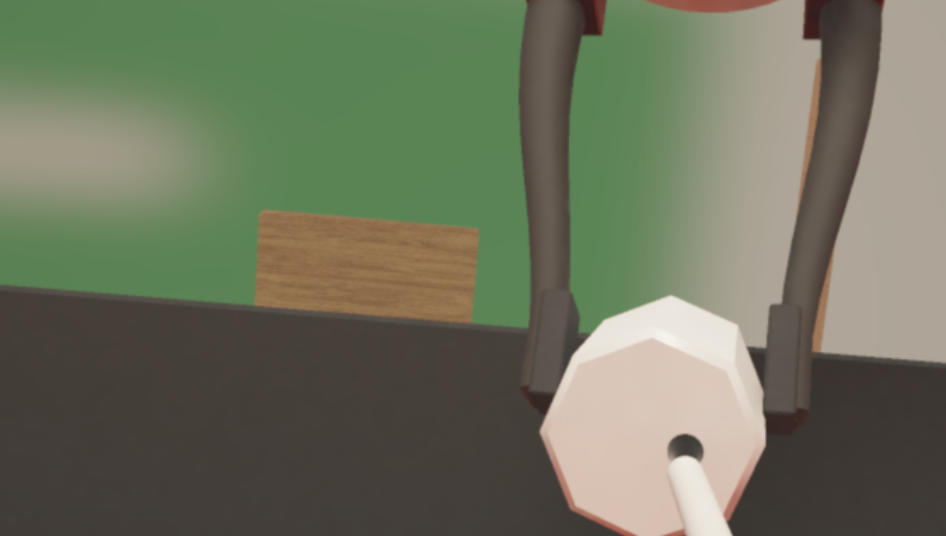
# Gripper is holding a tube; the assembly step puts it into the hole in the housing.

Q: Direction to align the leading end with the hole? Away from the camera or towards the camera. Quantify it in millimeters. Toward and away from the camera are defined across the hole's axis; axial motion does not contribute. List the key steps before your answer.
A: Leading end at x=685, y=474, hole at x=685, y=451
Gap along the axis ≈ 8.2 mm
Pushed straight in, it lands at x=687, y=462
Its miss has a component of 9.6 px away from the camera
Scale that way ≈ 5.34 px/mm
Offset = 9.6 / 5.34 = 1.8 mm
Final answer: 1.8 mm towards

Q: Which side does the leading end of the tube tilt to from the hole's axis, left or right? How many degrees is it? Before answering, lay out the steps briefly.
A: Leading end at x=685, y=474
30 mm back along its center line: x=706, y=531
If it were straight, that would be at x=673, y=528
The difference has a component of 33.0 px right
At about 6.81 px/mm, that's 33.0 / 6.81 = 4.8 mm
Its tail end leans asin(4.8 / 30) = 9° that way, so its leading end points left
Final answer: 9 degrees left

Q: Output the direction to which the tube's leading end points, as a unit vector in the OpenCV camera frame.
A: [0.03, -0.14, 0.99]

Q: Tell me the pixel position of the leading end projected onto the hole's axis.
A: x=682, y=463
